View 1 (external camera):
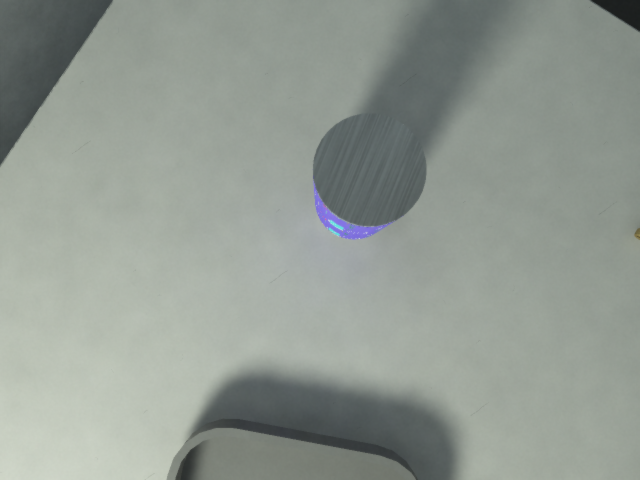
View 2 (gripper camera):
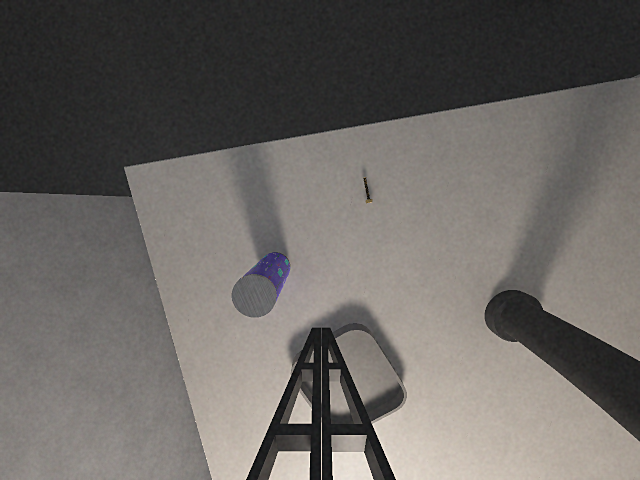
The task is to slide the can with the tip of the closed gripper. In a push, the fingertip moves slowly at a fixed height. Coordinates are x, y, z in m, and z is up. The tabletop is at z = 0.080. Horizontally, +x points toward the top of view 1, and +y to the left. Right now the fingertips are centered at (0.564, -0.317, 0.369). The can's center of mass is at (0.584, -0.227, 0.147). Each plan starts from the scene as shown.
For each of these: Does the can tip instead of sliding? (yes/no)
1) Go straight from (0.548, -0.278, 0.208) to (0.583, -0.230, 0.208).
yes
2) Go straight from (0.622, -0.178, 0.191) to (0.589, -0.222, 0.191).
yes
